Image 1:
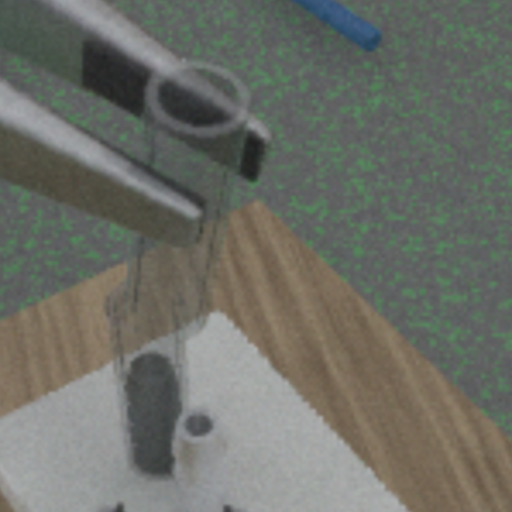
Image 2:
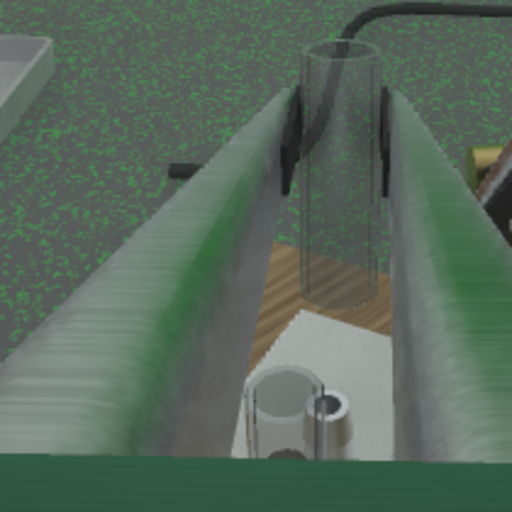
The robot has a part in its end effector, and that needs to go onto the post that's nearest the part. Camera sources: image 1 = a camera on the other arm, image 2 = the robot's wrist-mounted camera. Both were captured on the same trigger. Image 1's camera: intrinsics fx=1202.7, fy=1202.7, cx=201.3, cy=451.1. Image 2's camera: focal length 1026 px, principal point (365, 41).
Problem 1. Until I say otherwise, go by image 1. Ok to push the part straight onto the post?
Not yet. Tilt the part's upper end 8 degrees left and 6 degrees away from the camera, pivoting on its leading end. Shift the part 0.42 cm right. Then guide it straight on.
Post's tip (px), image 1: (198, 425)
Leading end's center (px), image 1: (166, 308)
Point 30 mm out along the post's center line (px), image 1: (192, 310)
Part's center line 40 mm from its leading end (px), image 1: (194, 124)
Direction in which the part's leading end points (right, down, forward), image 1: [-0.12, 0.52, 0.85]
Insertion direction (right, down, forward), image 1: [0.03, 0.61, 0.79]
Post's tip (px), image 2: (327, 404)
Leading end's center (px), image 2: (339, 290)
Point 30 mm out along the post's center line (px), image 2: (326, 280)
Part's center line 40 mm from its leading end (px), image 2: (341, 76)
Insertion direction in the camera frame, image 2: [-0.01, 0.91, 0.42]
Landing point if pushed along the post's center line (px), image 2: (338, 418)
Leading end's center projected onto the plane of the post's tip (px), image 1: (175, 425)
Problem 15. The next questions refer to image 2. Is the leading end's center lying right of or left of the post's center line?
Right
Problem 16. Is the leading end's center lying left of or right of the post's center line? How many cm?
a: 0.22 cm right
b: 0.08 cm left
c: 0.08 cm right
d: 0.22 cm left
a
